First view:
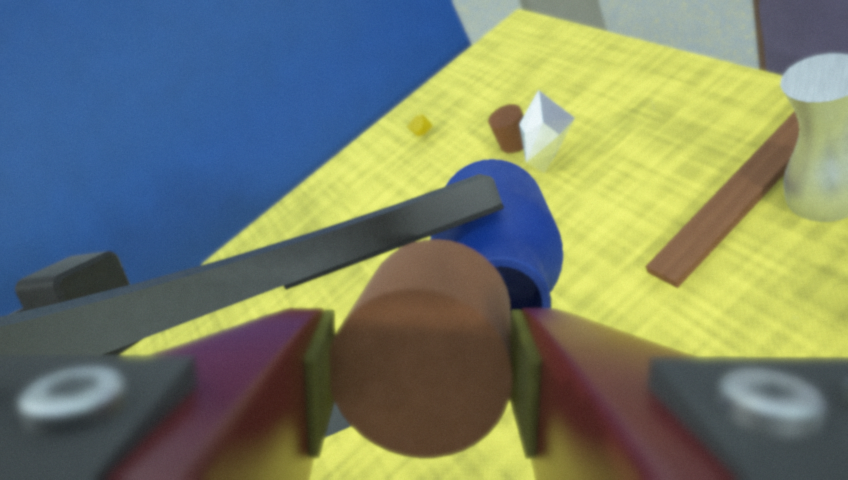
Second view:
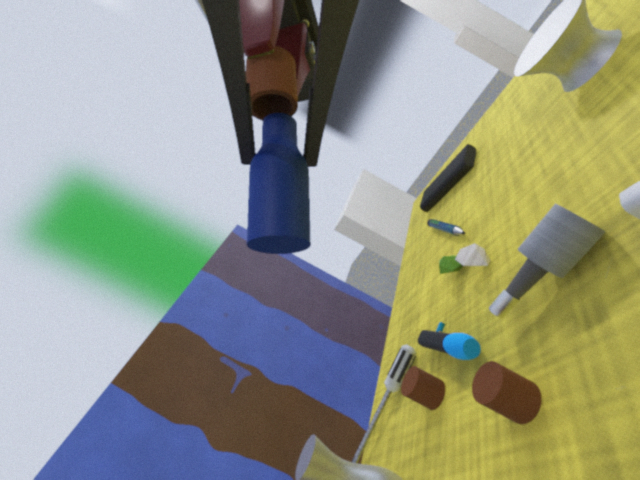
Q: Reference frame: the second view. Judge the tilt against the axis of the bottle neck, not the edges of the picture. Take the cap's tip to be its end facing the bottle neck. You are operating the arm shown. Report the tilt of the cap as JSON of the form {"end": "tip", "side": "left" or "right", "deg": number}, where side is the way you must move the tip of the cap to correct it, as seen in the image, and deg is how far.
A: {"end": "tip", "side": "left", "deg": 3}
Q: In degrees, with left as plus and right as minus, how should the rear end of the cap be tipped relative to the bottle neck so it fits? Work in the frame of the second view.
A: -3°
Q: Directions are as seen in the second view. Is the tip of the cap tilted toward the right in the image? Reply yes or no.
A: yes
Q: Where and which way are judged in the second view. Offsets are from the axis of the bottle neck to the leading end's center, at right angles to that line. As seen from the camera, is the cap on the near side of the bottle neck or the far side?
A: near
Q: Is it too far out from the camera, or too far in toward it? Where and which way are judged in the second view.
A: Too far in toward the camera, 9 mm.
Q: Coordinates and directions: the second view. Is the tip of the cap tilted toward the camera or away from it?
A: away
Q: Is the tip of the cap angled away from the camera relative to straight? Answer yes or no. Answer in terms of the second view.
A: yes
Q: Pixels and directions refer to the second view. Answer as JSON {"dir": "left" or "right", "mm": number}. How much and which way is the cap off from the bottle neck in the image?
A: {"dir": "left", "mm": 3}
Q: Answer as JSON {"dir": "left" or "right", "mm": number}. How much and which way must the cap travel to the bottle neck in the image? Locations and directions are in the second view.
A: {"dir": "right", "mm": 3}
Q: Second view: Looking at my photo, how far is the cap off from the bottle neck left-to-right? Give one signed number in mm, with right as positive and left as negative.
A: -3 mm
